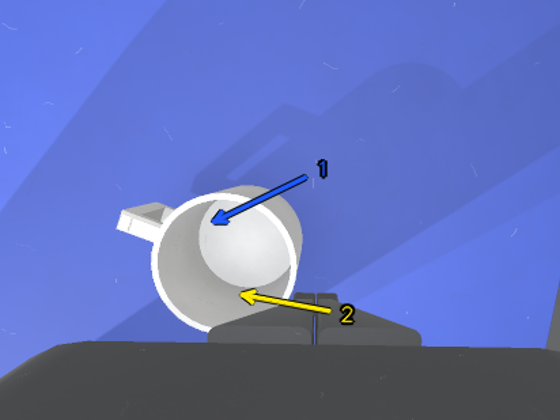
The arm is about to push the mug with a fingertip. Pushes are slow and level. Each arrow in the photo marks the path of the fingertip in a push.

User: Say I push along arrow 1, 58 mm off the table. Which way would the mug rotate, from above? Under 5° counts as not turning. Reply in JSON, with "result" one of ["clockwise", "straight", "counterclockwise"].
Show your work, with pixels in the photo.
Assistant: The push goes from (305, 177) to (214, 221).
In the photo, it goes mostly left.
The center of mass is at (232, 245). Projected to the push's height, it's at (225, 251).
The push's line passes above the center of mass.
Pushing left, above the center of mass, turns it counterclockwise.
Answer: {"result": "counterclockwise"}
